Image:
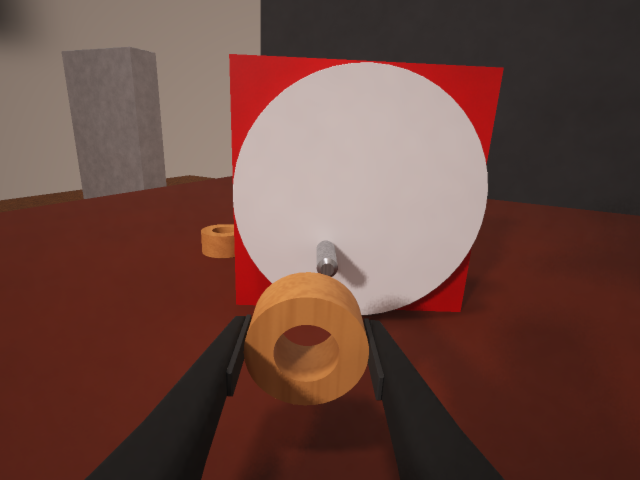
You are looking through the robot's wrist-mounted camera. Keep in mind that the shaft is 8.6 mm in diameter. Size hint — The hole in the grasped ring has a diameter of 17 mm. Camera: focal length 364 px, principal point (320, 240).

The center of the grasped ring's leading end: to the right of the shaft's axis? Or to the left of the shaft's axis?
Left
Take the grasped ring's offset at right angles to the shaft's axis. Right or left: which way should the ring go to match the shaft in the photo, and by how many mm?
Right, 7.2 mm
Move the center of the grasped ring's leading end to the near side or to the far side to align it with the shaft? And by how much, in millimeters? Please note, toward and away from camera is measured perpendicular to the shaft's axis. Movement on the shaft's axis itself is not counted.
0.8 mm to the near side
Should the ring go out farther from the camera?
No
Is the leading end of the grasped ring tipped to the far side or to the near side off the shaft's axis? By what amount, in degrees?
0 deg
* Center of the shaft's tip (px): (327, 269)
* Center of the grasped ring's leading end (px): (307, 321)
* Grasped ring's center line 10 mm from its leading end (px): (307, 340)
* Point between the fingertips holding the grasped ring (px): (307, 326)
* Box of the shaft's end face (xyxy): [320, 263, 334, 275]
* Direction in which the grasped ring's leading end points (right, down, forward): [-0.02, -0.30, 0.95]
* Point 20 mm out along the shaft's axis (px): (329, 291)
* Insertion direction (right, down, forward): [-0.01, -0.30, 0.95]
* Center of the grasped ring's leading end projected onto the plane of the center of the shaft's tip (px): (309, 272)
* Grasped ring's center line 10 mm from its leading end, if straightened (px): (306, 340)
